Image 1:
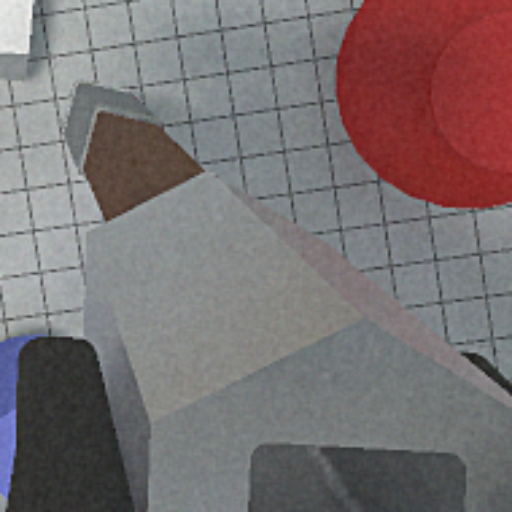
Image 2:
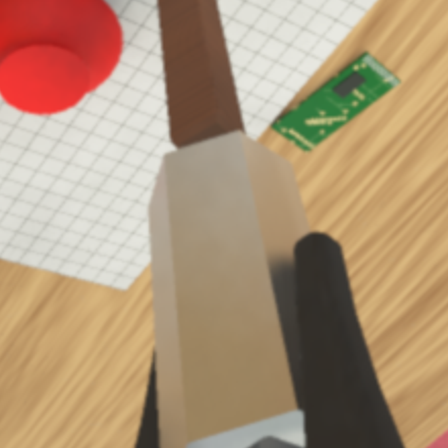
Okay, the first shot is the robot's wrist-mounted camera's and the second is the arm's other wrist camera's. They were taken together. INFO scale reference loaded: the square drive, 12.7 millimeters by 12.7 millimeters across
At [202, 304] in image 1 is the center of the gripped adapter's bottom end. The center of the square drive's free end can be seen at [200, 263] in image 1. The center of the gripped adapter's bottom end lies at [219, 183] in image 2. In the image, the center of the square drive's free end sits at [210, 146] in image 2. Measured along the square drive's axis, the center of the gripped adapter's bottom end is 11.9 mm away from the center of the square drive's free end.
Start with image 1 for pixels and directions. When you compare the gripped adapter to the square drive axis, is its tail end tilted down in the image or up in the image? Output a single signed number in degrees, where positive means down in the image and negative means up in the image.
0
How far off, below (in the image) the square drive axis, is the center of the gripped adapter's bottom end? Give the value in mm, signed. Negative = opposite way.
+1
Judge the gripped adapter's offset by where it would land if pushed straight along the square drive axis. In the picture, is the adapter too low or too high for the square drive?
It's too low in the picture.
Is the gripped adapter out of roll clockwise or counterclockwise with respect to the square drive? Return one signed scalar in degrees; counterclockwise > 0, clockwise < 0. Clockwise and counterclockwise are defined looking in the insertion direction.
+12
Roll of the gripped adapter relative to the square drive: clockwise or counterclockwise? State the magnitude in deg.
12° counterclockwise
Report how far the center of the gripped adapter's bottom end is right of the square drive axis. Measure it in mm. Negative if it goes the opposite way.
-2
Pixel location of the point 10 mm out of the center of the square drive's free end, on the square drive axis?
[217, 287]
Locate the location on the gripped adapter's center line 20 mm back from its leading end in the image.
[245, 374]
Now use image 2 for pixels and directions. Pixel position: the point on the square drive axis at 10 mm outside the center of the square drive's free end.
[216, 184]
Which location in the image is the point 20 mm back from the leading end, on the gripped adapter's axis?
[234, 276]
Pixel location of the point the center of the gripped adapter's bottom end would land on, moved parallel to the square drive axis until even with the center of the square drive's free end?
[212, 138]
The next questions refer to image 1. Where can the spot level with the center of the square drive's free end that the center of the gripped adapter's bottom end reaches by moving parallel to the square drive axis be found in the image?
[183, 273]
